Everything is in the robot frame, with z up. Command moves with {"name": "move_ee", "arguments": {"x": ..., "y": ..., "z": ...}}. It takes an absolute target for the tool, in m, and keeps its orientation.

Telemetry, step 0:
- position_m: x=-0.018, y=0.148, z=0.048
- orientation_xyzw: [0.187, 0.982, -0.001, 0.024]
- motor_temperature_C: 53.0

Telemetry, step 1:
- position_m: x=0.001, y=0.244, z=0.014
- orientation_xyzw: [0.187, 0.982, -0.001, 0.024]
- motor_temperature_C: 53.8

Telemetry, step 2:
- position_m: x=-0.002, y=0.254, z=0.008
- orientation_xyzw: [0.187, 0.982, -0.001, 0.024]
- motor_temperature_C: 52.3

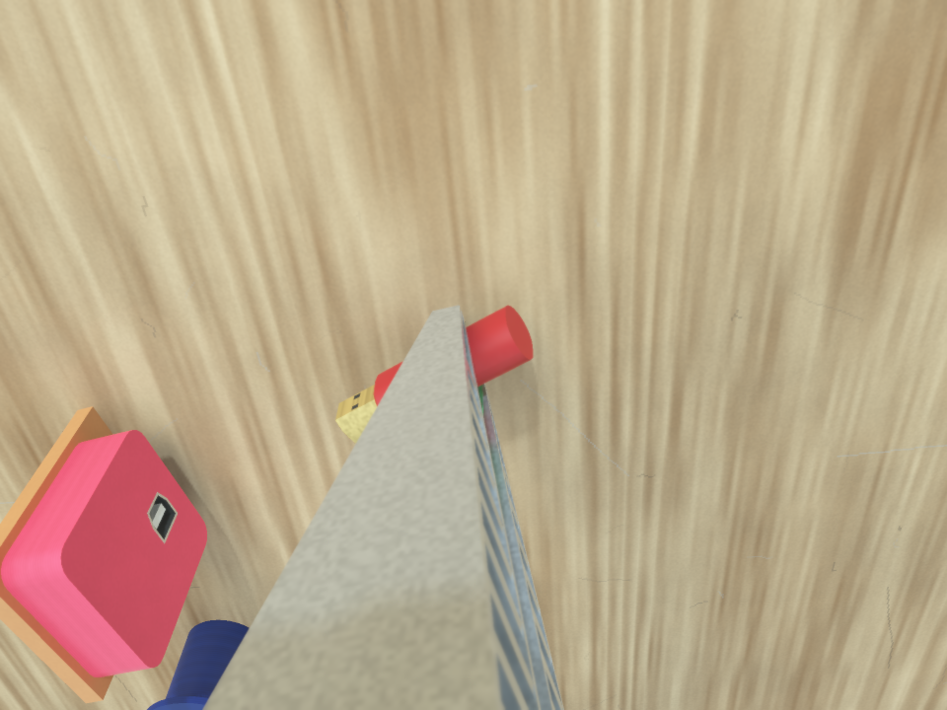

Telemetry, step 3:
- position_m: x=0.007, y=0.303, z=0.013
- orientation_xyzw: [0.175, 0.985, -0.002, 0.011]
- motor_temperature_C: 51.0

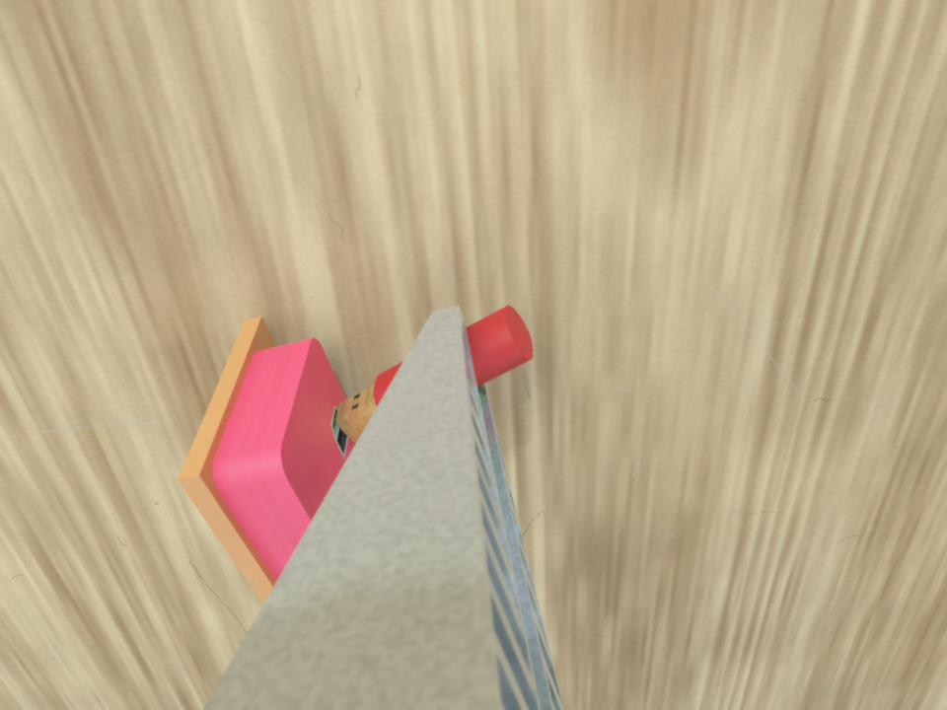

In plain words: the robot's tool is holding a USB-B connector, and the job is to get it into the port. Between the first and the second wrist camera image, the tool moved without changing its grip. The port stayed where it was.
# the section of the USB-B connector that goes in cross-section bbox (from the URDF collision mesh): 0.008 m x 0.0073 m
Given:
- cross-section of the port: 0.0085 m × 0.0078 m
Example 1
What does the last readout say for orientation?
[0.175, 0.985, -0.002, 0.011]
